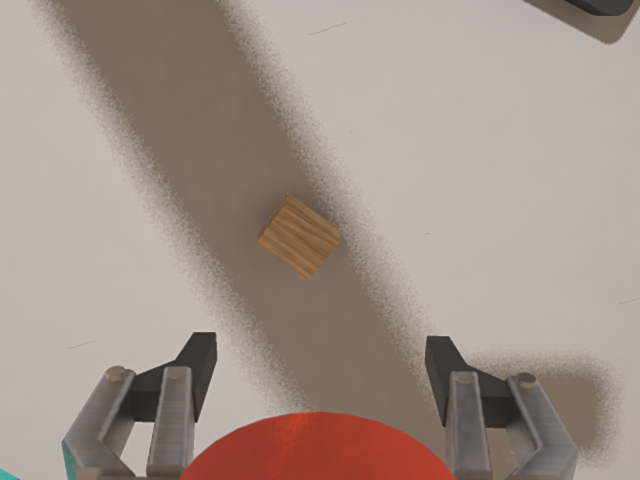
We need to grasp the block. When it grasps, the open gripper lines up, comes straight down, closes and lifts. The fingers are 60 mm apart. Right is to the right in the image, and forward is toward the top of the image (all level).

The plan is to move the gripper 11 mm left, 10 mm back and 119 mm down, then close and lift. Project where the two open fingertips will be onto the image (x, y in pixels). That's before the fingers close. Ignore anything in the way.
[237, 234] and [361, 236]

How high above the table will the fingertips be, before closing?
9 mm

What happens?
It's held firmly, and lifts cleanly.

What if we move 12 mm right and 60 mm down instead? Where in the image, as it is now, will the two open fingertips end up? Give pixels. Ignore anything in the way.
[273, 263] and [431, 266]

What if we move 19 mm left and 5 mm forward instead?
[149, 329] and [359, 333]
